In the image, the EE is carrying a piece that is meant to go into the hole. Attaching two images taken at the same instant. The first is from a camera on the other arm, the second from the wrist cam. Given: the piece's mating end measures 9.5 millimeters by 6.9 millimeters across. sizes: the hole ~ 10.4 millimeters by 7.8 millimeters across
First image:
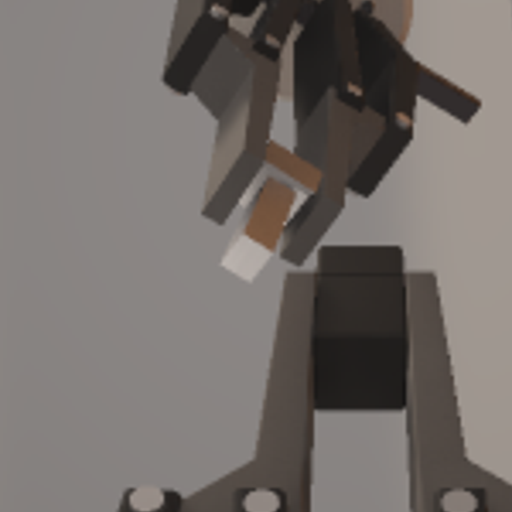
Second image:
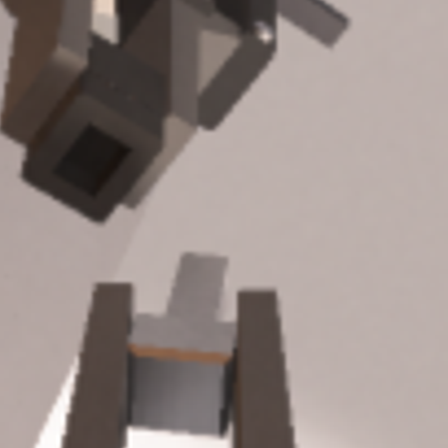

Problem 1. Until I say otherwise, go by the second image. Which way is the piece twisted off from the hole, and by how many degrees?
Counterclockwise, 33°
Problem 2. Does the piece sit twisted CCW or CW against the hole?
It sits twisted 33° CCW.
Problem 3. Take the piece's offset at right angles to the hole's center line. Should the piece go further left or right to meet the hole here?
left
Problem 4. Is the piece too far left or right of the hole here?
right
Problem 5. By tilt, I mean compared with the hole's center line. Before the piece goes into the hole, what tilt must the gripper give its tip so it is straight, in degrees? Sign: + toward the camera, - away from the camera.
+5°
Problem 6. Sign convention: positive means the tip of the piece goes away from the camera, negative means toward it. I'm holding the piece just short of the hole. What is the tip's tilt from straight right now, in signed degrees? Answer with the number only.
5
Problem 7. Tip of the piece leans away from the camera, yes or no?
Yes
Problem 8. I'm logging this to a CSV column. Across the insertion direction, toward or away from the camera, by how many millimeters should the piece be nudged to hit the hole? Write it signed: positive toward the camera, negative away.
14
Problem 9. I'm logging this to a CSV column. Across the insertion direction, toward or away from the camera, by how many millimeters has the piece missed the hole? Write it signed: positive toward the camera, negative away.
-14
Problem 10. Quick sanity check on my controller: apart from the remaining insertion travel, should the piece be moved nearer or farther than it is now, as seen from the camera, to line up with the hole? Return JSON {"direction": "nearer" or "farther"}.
{"direction": "nearer"}
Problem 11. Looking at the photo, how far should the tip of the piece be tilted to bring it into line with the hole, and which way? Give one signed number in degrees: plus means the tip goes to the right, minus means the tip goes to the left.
-8°
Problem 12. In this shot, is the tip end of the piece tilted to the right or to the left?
It's tilted to the right.
